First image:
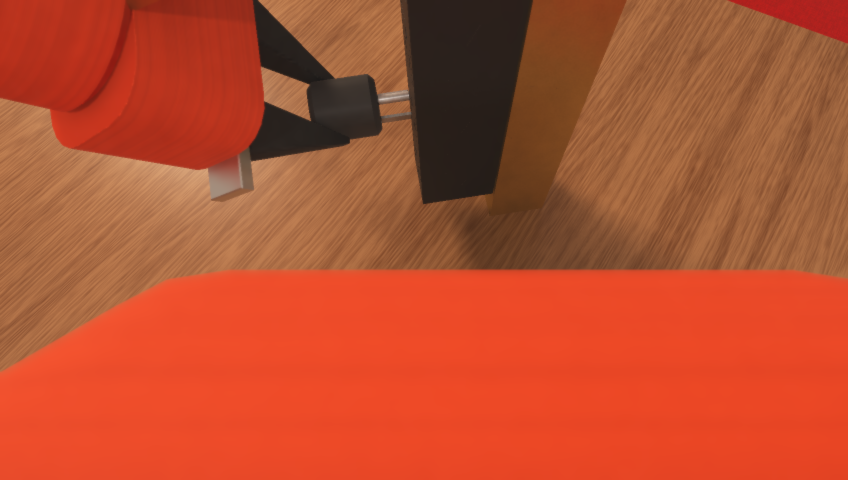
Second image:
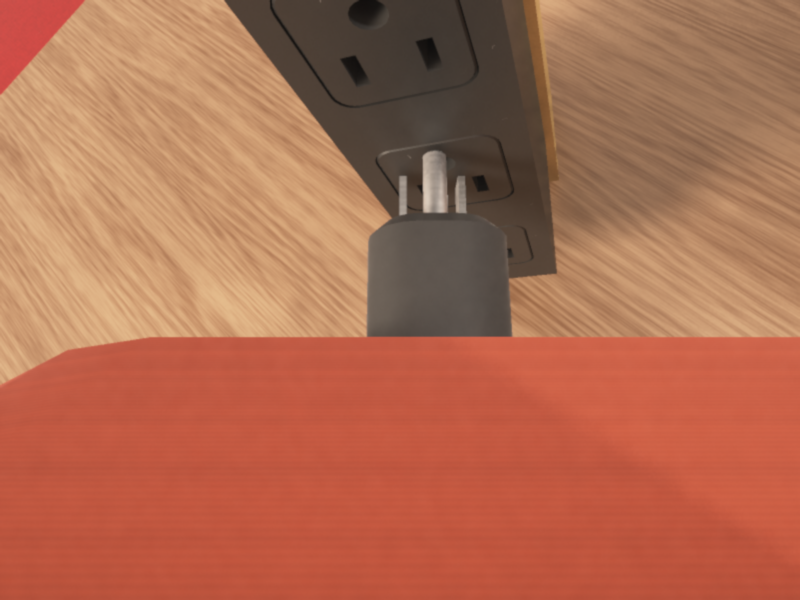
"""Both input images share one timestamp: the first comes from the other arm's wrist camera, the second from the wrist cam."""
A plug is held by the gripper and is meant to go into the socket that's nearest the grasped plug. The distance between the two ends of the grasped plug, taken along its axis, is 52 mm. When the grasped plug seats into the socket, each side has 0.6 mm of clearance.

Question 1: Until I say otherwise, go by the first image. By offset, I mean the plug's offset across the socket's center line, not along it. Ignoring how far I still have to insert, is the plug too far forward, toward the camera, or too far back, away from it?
It's too far forward.
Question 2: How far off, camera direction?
2.8 mm too close to the camera.
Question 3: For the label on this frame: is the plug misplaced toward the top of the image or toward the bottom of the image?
Top
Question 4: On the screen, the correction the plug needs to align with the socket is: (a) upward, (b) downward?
(b) downward
